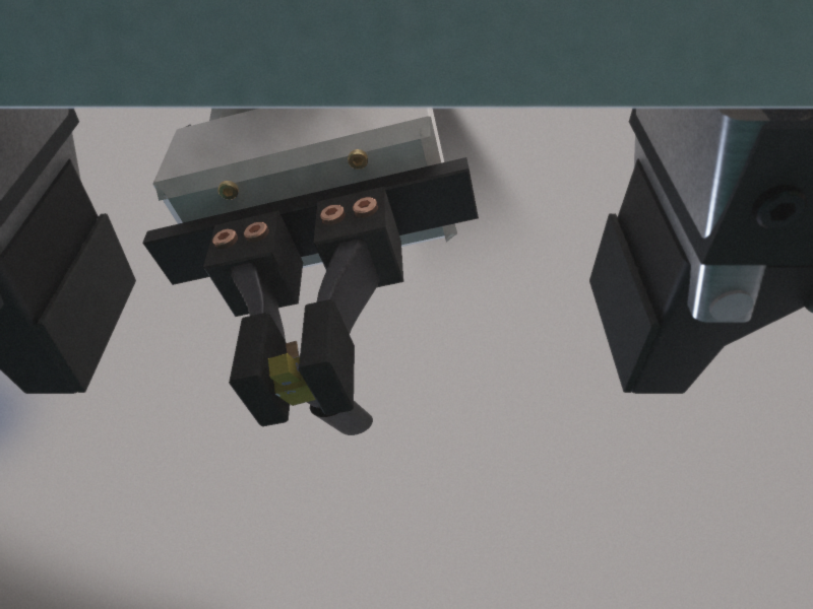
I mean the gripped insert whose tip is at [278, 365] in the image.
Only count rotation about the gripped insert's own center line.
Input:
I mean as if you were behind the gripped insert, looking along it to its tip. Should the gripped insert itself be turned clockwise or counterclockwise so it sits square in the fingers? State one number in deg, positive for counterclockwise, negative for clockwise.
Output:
+5
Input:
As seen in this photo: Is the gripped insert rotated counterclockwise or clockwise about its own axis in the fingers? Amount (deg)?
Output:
Counterclockwise, 5°
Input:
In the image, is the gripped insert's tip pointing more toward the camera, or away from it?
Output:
Toward
